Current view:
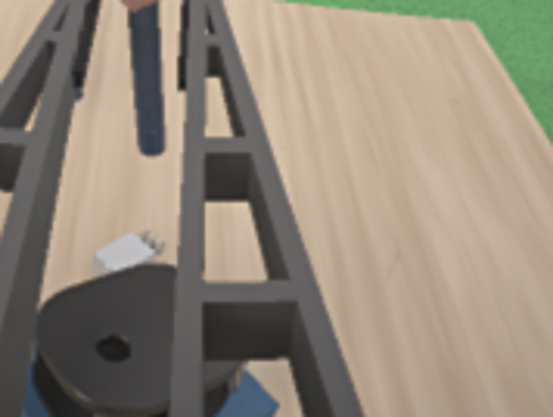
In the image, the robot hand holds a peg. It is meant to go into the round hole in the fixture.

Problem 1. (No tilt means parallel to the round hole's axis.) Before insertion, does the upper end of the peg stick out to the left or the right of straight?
left
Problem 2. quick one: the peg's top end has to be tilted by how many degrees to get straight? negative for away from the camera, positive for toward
-7°
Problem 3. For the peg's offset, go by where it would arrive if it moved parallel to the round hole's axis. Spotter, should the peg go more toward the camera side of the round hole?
Yes
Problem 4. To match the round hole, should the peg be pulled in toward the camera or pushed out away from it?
Pulled in
